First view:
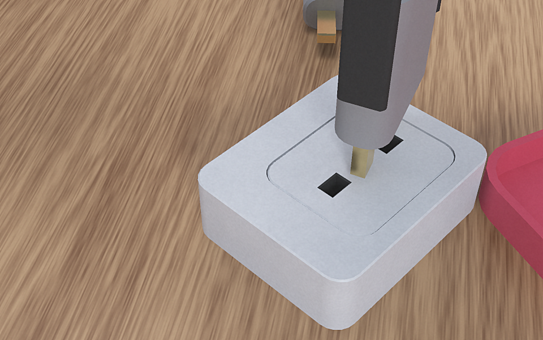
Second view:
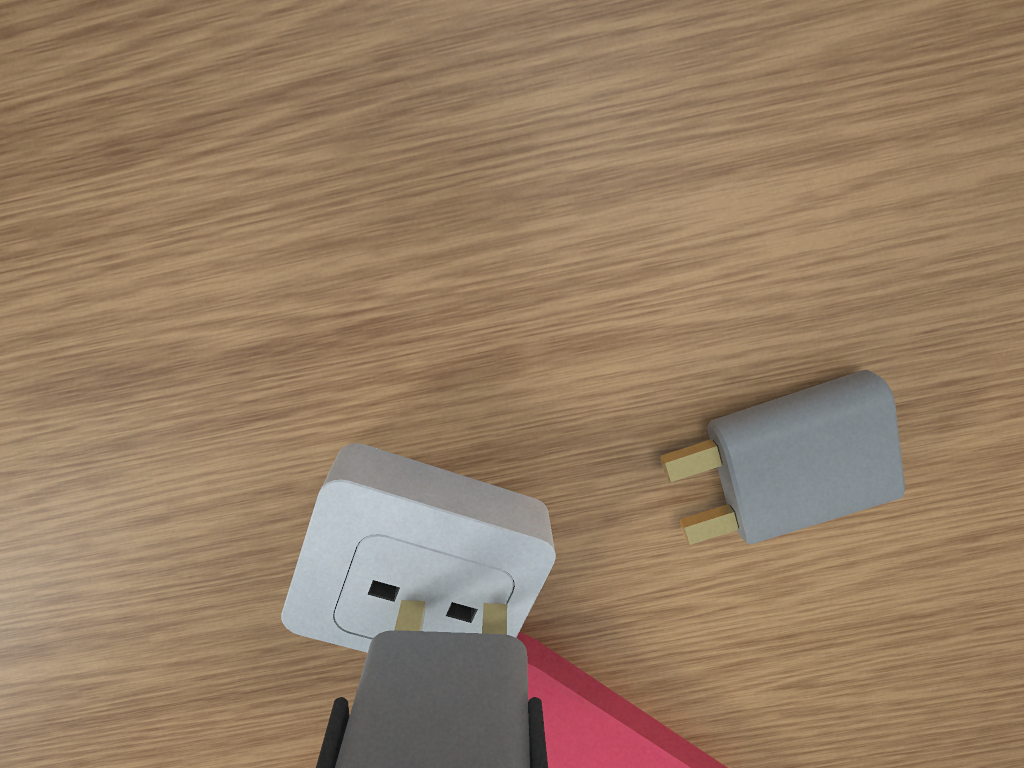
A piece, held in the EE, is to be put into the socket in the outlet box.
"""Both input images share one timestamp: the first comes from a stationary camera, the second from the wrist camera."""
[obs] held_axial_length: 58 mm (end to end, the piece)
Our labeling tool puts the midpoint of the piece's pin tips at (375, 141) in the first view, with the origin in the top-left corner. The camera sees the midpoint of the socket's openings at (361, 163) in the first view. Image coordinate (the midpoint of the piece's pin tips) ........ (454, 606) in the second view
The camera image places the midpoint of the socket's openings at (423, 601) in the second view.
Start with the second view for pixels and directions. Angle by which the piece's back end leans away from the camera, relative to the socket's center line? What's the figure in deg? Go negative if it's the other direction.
+1

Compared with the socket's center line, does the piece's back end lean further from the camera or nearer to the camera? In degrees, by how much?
1 degree further

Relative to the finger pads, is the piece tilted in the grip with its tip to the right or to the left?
Right

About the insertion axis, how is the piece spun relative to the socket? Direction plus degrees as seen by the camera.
CCW 19°

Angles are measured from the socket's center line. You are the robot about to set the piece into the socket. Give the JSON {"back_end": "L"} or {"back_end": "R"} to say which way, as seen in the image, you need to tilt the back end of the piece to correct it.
{"back_end": "R"}

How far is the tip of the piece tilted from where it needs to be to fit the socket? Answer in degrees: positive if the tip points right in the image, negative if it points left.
+2°
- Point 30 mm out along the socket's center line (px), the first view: (372, 71)
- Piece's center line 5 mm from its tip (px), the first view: (377, 128)
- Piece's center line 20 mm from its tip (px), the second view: (446, 668)
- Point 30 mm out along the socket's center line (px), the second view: (409, 698)
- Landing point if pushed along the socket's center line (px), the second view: (454, 604)
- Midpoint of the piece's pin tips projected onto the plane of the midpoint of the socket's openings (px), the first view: (375, 143)
